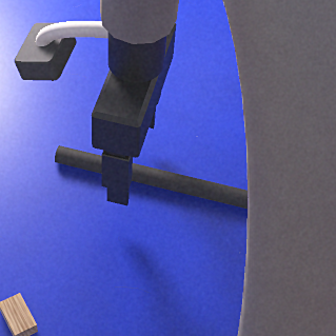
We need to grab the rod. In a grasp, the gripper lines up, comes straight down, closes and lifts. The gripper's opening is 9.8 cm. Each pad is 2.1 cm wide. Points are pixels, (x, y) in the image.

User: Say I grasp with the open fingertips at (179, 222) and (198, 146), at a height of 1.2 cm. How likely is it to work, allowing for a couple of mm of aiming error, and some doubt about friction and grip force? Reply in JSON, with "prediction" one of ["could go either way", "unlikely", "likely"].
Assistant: {"prediction": "could go either way"}
